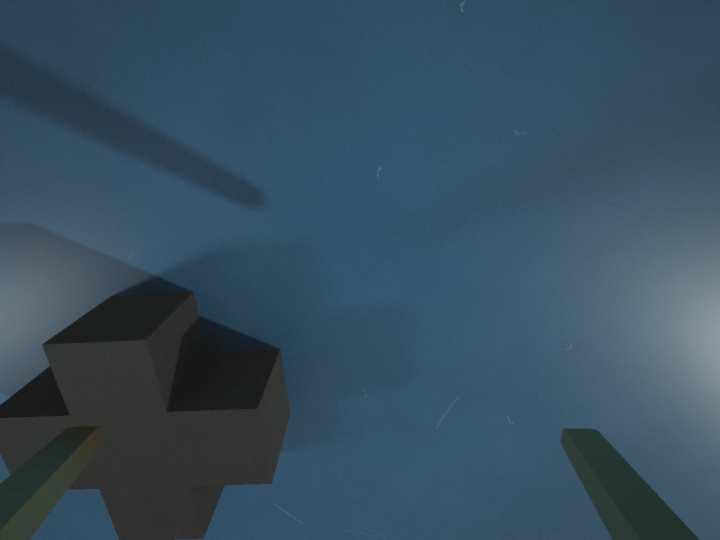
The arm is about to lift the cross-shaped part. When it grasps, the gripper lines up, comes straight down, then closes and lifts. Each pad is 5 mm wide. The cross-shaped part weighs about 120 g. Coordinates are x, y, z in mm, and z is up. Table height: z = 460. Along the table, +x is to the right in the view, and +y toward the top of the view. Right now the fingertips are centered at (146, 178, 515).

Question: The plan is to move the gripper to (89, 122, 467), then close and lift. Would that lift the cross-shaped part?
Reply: Yes.
